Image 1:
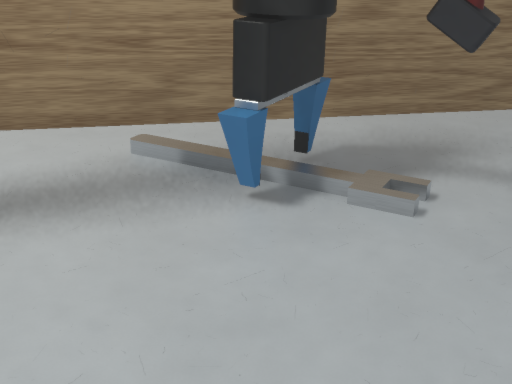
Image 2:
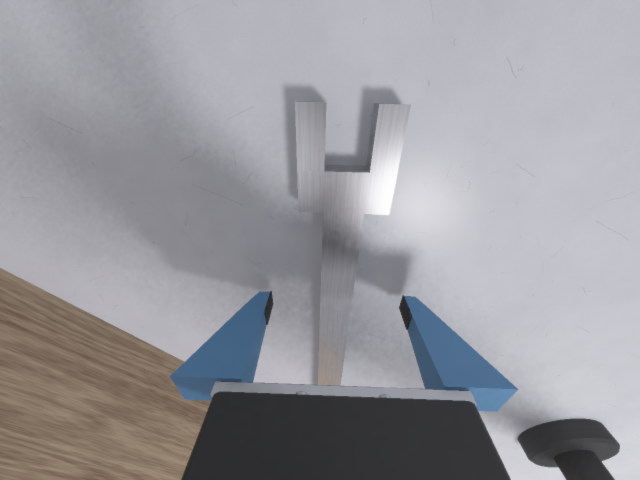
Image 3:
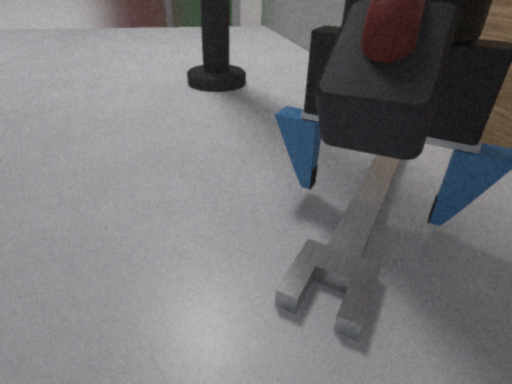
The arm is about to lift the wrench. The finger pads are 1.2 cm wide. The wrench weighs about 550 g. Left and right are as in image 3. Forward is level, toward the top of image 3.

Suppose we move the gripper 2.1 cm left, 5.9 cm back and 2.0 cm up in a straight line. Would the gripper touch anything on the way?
No.
